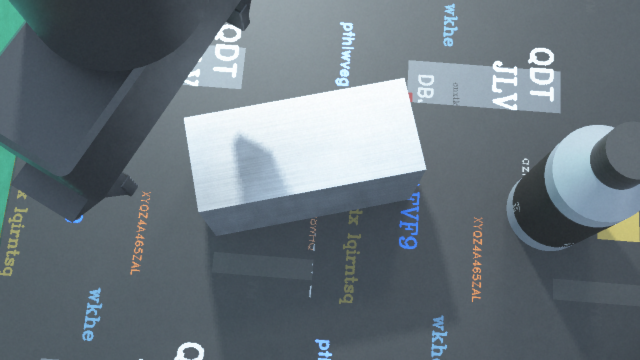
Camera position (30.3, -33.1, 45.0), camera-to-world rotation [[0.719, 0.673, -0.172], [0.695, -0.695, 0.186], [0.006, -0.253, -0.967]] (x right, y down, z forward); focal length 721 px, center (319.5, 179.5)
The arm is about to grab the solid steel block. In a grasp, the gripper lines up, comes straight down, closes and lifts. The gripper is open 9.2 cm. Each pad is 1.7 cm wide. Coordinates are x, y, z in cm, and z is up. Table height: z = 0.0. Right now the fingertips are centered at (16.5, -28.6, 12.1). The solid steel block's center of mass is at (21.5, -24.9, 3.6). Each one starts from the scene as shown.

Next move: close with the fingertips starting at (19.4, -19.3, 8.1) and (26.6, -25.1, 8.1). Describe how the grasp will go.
The fingers miss it, and close on air.

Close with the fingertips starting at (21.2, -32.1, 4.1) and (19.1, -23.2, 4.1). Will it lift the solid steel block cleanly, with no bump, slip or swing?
No

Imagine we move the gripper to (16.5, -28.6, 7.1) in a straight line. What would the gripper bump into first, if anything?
Nothing
